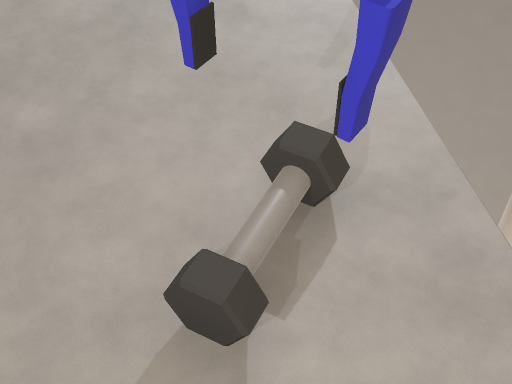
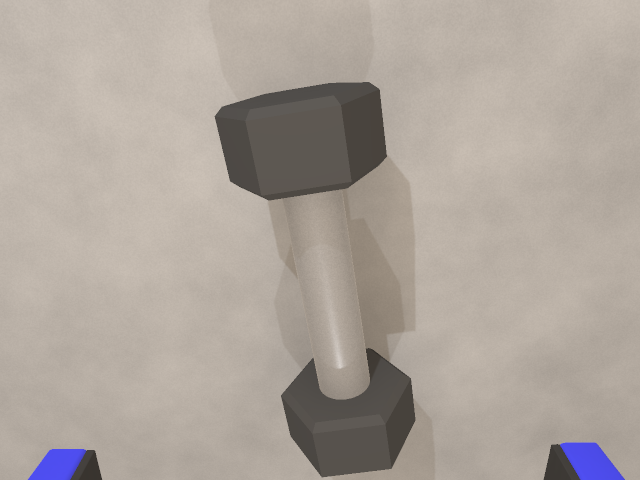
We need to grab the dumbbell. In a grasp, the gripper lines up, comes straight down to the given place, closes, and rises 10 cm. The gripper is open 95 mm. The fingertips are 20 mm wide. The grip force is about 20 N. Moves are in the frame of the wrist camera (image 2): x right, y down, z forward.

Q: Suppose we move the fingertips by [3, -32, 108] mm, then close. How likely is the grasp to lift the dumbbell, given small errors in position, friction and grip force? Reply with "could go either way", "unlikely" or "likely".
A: could go either way

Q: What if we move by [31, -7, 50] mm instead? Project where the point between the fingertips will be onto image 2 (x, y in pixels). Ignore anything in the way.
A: [418, 379]

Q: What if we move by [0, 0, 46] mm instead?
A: [322, 407]

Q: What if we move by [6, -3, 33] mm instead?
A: [344, 412]

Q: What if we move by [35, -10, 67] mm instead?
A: [419, 358]
